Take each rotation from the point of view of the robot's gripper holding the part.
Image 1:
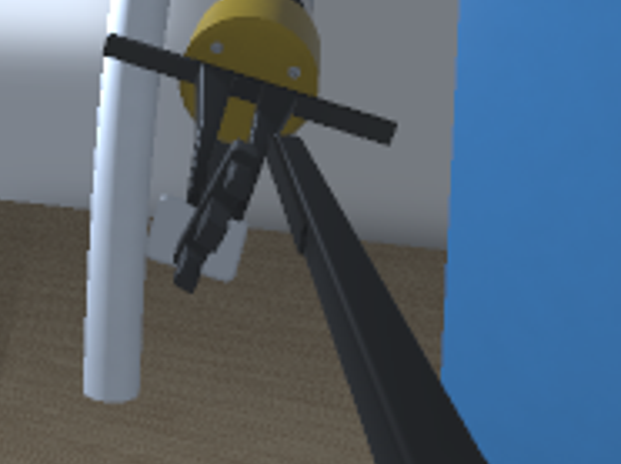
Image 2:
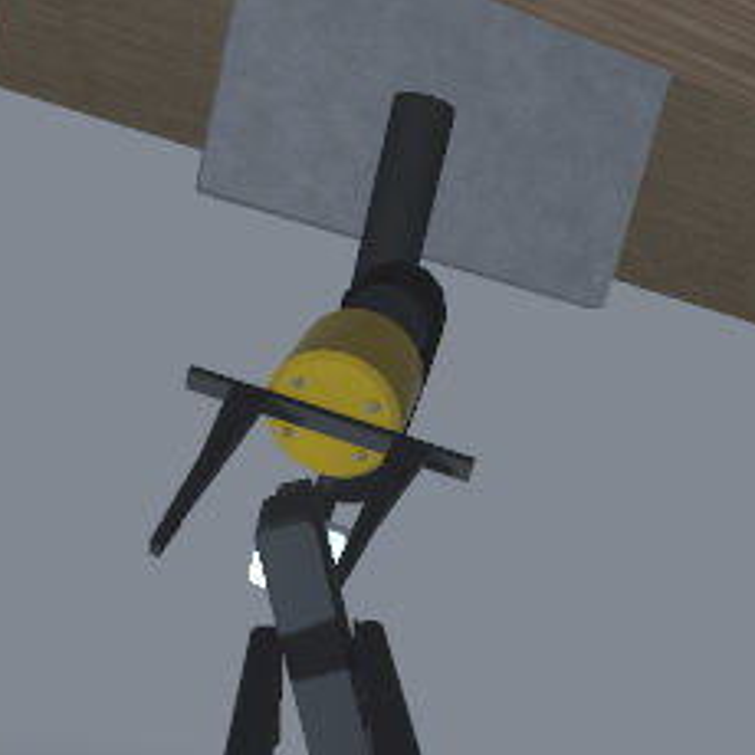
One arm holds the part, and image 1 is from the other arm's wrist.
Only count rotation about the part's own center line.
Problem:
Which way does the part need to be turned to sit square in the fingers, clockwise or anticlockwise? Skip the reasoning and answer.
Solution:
Clockwise
